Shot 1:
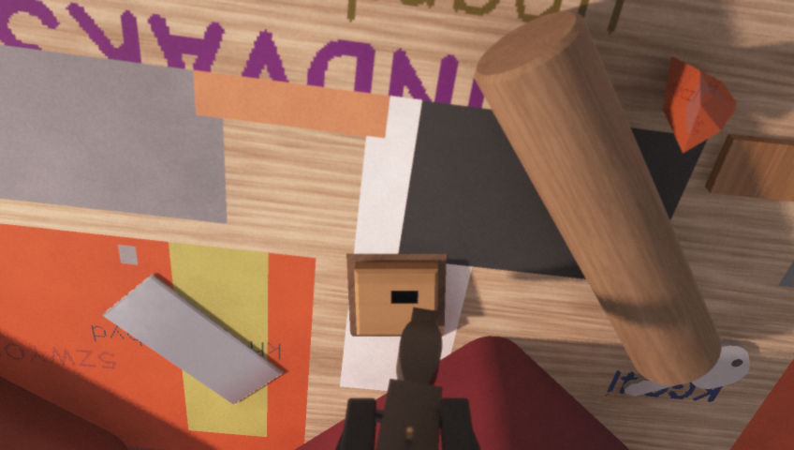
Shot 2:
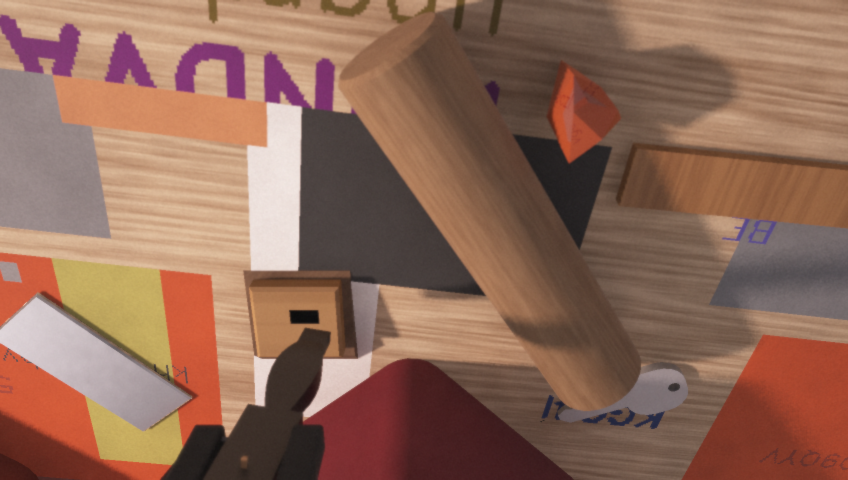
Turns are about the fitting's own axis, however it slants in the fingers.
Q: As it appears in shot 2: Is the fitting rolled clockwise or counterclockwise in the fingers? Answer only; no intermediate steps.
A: clockwise
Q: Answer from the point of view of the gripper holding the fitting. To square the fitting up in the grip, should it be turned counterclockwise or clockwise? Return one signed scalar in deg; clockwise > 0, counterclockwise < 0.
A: -7
